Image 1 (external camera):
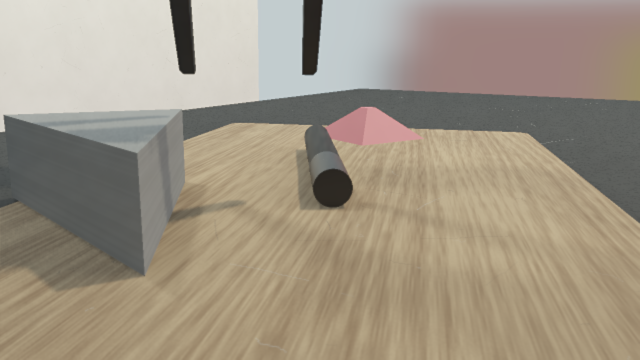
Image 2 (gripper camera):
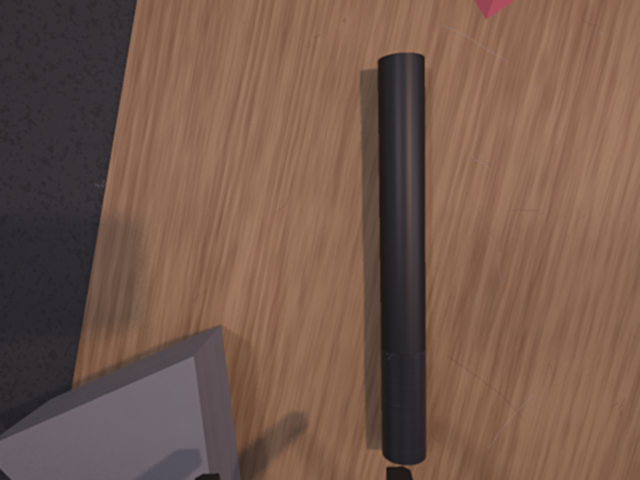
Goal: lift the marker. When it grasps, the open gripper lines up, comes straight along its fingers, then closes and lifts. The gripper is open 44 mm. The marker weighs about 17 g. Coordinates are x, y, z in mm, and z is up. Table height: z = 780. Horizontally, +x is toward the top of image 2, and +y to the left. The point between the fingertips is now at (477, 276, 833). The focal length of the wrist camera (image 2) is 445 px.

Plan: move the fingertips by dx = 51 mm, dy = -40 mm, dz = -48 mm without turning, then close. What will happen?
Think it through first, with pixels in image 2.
Open fingertips: (359, 265) and (481, 259)
Their height above the table: 5 mm
Way in: clear.
The fingers overlap it by 12 mm from their tips.
Width at the pads: 15 mm
Once gripped, the pads press on it head-on.
Weight: about 17 g
Center of mass: (402, 264)
The pads can hold that.
Answer: It's held firmly, and lifts cleanly.
